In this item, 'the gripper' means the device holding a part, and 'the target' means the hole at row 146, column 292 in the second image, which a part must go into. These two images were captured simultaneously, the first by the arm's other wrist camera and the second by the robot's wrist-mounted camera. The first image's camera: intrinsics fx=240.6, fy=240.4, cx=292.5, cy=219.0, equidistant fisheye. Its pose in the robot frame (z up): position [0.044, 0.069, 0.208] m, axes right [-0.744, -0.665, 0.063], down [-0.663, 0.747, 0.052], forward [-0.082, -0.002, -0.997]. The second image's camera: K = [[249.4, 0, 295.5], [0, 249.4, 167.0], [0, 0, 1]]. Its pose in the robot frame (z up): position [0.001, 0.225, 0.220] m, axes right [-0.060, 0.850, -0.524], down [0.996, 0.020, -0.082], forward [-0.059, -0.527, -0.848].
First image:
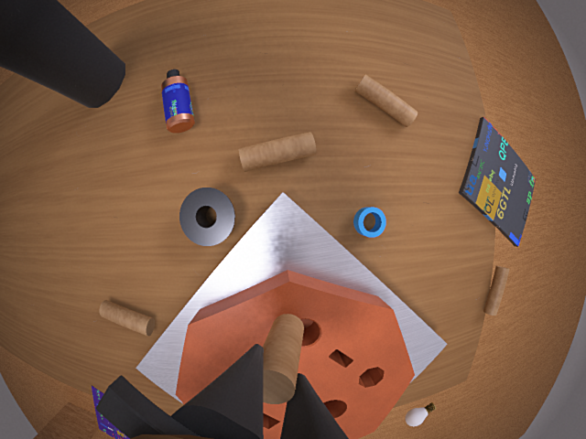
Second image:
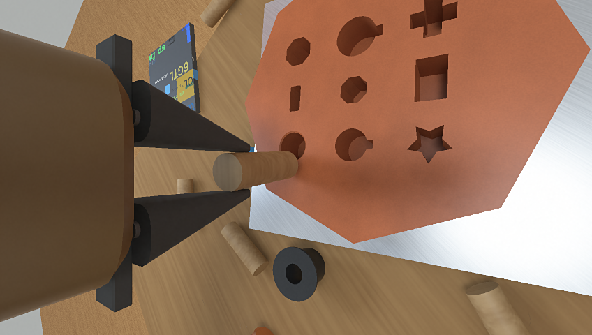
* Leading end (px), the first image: (288, 327)
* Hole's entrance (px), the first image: (304, 333)
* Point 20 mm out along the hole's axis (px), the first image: (307, 349)
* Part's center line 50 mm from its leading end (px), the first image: (275, 373)
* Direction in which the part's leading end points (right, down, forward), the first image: [0.10, -0.01, 0.99]
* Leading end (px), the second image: (285, 165)
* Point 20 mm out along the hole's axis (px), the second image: (276, 142)
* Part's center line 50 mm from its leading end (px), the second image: (241, 170)
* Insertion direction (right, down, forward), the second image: [0.52, 0.08, 0.85]
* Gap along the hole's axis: 7.7 mm
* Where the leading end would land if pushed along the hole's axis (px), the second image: (291, 165)
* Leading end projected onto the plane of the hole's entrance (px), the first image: (287, 322)
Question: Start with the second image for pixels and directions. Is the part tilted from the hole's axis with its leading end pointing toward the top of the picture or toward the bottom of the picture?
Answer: Up
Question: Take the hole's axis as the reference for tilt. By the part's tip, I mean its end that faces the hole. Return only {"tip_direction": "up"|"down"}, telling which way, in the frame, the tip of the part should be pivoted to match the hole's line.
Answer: {"tip_direction": "down"}
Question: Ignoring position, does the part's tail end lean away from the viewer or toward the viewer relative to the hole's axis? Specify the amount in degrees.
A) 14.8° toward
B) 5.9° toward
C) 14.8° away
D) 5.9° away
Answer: B
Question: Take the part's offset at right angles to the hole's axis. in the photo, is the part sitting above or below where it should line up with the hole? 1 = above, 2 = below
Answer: 2
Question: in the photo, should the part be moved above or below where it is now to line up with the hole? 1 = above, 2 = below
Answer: 1
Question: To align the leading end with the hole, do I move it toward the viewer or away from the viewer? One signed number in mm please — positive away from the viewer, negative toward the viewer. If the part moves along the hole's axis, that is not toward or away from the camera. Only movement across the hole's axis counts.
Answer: 3.4
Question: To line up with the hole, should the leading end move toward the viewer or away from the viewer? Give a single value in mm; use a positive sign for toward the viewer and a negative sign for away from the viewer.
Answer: -3.4
